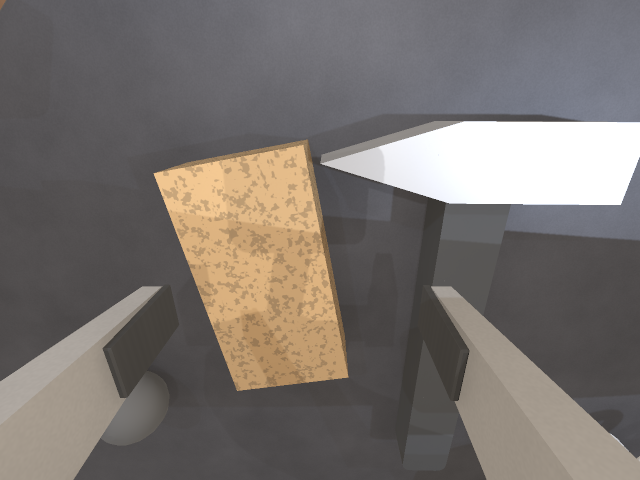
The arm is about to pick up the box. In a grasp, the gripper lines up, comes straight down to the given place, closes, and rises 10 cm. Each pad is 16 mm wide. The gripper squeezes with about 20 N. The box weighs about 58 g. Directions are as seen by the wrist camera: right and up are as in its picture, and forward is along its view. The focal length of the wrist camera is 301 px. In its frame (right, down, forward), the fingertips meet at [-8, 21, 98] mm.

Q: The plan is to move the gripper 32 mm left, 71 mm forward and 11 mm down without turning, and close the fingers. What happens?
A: A finger hits the box on the way in.
